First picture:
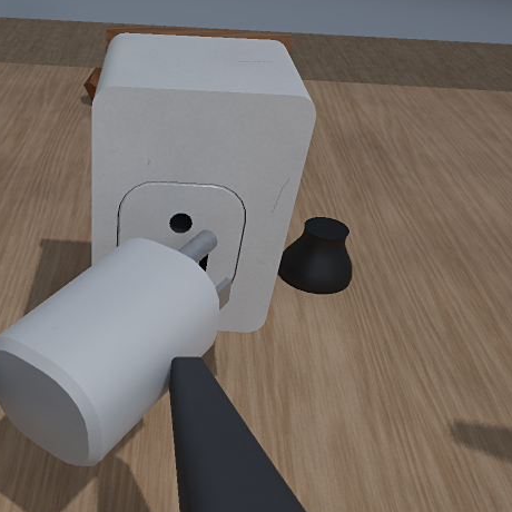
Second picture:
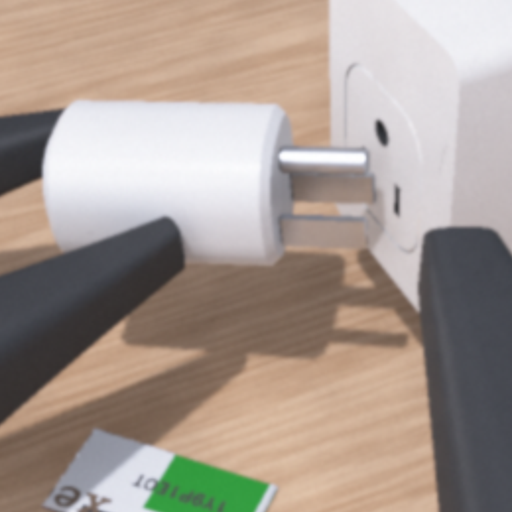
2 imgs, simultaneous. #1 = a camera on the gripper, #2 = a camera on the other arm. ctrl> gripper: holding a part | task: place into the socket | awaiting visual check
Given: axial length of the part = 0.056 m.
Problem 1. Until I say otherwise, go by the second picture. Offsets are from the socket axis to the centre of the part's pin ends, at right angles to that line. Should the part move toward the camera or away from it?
away

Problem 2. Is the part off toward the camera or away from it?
toward

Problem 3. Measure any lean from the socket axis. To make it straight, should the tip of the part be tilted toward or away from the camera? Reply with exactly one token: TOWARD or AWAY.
AWAY

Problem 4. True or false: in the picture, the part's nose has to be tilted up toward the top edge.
True

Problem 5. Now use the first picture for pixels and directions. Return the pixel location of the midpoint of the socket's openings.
[178, 245]

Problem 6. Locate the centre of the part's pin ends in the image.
[206, 260]

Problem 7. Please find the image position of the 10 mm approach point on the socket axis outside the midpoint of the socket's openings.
[178, 269]

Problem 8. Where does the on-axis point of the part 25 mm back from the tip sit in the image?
[141, 317]

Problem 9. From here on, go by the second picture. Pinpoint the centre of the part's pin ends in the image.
[369, 187]

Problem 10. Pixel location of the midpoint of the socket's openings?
[381, 159]

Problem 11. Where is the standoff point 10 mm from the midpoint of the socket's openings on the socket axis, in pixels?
[331, 174]

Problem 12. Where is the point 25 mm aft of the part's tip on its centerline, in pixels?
[232, 183]

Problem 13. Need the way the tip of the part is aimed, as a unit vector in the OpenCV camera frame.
[0.98, 0.04, -0.18]

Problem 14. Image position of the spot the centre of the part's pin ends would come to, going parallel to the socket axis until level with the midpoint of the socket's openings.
[398, 178]

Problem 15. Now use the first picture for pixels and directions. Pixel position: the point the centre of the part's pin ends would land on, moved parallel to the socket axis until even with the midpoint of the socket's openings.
[205, 247]
